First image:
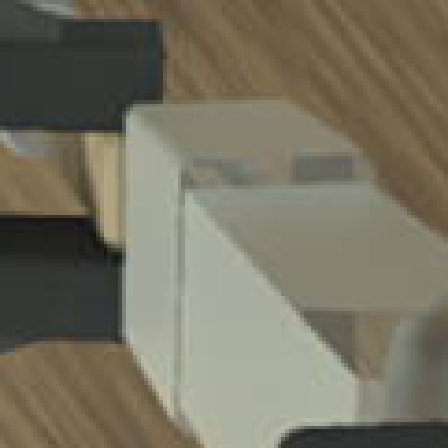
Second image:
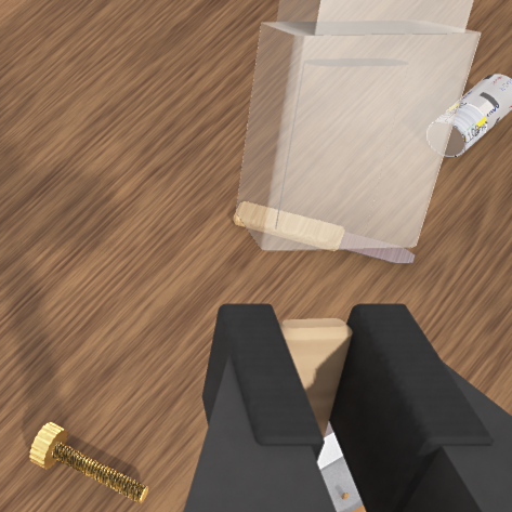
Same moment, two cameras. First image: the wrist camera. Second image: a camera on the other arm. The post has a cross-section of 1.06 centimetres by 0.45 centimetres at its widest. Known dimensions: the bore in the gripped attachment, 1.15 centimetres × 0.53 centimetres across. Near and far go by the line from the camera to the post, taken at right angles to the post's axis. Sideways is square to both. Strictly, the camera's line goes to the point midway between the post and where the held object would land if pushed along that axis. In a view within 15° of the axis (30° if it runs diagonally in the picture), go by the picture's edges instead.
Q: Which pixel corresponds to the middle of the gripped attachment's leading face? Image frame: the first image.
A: [207, 223]
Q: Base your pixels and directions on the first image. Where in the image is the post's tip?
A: [130, 194]
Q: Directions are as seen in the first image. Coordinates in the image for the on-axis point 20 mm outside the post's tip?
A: [171, 247]
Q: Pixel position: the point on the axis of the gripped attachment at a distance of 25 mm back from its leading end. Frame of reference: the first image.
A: [276, 301]
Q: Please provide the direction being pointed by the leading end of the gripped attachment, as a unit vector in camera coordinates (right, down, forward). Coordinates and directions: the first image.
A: [-0.02, -0.33, 0.94]
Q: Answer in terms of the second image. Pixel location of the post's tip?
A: [313, 323]
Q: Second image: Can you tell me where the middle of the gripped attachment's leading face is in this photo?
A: [320, 229]
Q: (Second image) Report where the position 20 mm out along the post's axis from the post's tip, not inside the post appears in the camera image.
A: [346, 176]
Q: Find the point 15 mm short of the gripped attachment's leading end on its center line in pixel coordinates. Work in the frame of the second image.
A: [345, 109]
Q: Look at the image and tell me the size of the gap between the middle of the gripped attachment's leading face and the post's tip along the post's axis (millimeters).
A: 12
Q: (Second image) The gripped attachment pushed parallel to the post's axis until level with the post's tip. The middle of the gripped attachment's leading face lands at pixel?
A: [303, 307]
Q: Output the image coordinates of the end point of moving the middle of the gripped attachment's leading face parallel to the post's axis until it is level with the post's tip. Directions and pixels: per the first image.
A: [181, 194]
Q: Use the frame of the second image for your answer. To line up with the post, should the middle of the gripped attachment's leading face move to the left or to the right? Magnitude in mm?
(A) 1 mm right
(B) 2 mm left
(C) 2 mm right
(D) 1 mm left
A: C
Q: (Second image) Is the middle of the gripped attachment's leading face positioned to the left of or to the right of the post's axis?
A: left
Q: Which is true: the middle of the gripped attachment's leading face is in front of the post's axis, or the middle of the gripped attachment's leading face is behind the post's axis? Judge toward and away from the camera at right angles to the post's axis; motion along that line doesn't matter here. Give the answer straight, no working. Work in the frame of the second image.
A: behind
